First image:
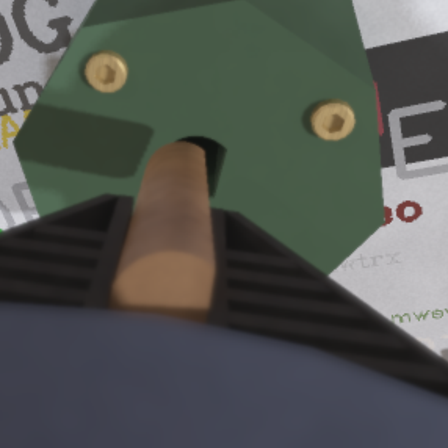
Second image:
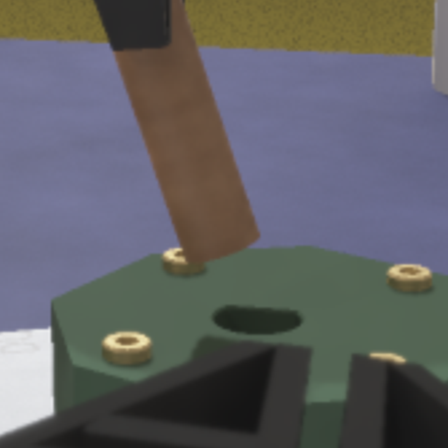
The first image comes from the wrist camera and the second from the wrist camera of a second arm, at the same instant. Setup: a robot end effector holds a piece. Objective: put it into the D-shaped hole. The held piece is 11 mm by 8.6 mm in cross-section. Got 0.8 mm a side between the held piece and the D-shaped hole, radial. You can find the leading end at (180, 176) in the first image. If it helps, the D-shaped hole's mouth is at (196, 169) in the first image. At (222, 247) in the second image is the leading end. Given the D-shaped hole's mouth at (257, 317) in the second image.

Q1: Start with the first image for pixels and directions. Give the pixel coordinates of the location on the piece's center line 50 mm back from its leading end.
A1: (172, 292)
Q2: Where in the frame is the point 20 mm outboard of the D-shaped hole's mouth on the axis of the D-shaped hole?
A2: (185, 237)
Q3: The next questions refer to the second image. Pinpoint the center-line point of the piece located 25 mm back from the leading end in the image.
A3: (163, 74)
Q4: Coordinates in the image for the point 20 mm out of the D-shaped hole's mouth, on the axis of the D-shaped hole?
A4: (260, 180)
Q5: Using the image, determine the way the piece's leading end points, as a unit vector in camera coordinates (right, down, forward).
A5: [0.31, 0.91, 0.29]
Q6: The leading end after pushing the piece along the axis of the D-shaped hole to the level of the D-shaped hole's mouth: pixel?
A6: (221, 321)
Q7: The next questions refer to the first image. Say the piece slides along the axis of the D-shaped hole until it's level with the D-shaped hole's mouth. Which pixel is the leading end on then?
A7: (186, 142)
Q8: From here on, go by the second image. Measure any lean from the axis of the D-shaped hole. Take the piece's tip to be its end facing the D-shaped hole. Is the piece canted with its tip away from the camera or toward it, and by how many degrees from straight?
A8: Tip toward the camera, 4°
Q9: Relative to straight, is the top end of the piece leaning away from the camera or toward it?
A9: It leans 4 degrees away from the camera.
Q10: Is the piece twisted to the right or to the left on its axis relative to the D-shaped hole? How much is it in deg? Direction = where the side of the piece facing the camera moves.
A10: right, 4°
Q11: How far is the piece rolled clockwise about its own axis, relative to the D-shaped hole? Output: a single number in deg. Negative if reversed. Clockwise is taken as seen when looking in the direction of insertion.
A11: -4
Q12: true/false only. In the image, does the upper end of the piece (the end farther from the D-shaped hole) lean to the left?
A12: true
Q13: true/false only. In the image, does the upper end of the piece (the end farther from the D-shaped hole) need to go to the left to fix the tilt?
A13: false
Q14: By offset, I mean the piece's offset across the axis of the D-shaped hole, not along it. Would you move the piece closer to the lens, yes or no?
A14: No
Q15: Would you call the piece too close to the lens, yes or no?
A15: Yes
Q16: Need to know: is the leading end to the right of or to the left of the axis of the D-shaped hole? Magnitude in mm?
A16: left, 5.1 mm
